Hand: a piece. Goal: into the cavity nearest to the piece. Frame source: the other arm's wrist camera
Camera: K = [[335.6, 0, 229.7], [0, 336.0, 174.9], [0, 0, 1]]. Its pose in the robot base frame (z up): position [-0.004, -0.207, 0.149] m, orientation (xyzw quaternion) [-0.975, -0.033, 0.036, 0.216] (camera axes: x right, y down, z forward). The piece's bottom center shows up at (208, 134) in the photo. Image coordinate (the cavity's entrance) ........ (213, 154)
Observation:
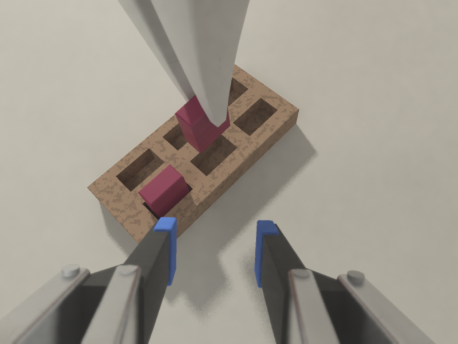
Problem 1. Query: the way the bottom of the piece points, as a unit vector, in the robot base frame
[0.00, 0.10, -0.99]

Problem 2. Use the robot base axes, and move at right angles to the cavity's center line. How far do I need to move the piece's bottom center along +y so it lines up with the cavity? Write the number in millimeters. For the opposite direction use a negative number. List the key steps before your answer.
Move right ≈ 0.4 mm, along [0.96, 0.28, 0.00]
Move to the far side ≈ -0.5 mm, along [-0.28, 0.96, 0.00]
y: 0.4 × 0.28 + -0.5 × 0.96 = -0.4 mm
Final answer: -0.4

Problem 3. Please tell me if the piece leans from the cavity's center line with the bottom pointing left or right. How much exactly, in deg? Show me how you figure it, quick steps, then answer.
Bottom at (208, 134)
20 mm back along its center line: (203, 115)
If it were straight, that would be at (204, 111)
The difference has a component of 1.3 px left
At about 2.13 px/mm, that's 1.3 / 2.13 = 0.6 mm
Its upper end leans asin(0.6 / 20) = 2° that way, so its bottom points right
Final answer: 2° right

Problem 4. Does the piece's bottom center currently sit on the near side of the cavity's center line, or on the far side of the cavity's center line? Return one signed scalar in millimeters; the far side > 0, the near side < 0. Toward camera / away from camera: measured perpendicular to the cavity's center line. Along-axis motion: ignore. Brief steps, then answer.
Bottom at (208, 134), cavity at (213, 154)
Gap along the axis ≈ 21.5 mm
Pushed straight in, it lands at (213, 153)
Its miss has a component of 0.8 px to the far side
Scale that way ≈ 1.5 px/mm
Offset = 0.8 / 1.5 = 0.5 mm
Final answer: +0.5

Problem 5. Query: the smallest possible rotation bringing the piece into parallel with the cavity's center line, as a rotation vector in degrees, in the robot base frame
[-6, 0, 0]

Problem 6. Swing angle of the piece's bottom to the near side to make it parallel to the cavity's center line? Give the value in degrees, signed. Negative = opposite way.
+6

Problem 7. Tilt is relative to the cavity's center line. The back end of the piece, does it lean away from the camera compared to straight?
No

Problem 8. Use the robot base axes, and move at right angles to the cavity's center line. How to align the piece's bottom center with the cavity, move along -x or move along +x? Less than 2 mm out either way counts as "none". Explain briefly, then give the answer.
Move right ≈ 0.4 mm, along [0.96, 0.28, 0.00]
Move to the far side ≈ -0.5 mm, along [-0.28, 0.96, 0.00]
x: 0.4 × 0.96 + -0.5 × -0.28 = 0.5 mm
Final answer: none

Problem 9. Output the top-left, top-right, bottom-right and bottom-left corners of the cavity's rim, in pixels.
(189, 161), (220, 133), (237, 147), (206, 176)

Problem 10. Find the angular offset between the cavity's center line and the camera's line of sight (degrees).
29

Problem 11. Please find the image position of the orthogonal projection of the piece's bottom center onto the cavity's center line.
(209, 134)

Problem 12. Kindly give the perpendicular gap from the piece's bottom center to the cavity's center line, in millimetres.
0.6
